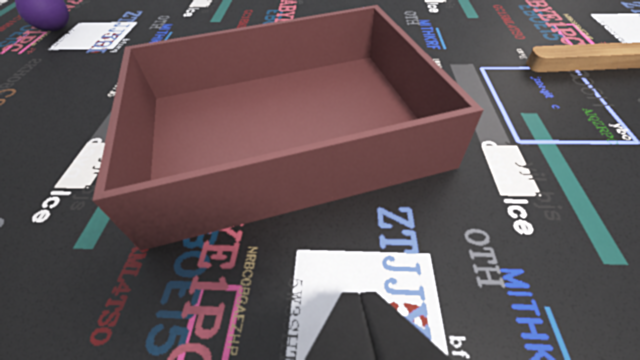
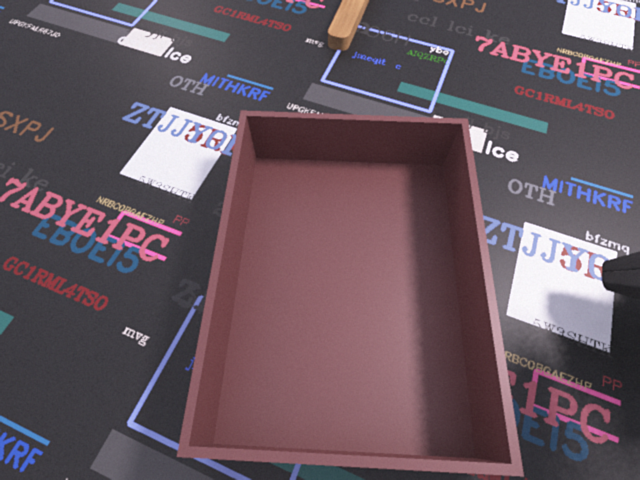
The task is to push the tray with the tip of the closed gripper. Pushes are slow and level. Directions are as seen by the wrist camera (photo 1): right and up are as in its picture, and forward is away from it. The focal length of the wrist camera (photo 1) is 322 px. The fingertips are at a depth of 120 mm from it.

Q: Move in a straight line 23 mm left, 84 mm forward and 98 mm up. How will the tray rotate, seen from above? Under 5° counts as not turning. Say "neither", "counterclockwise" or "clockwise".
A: counterclockwise
